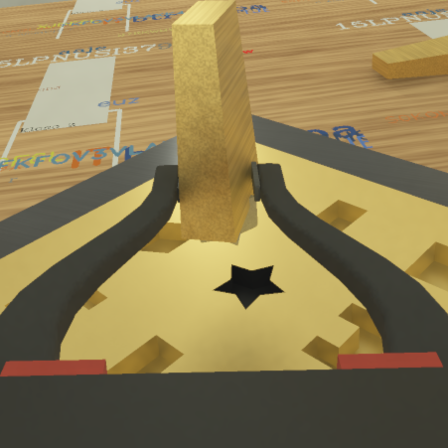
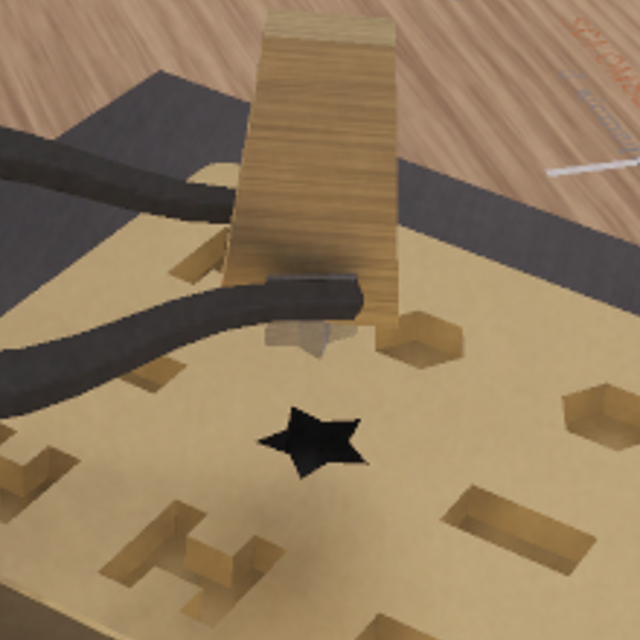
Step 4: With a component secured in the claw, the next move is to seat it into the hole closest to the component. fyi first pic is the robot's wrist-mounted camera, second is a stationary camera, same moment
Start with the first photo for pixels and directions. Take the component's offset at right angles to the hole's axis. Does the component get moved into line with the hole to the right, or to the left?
right
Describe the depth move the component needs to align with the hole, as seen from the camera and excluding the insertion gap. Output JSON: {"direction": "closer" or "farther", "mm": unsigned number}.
{"direction": "farther", "mm": 1.9}
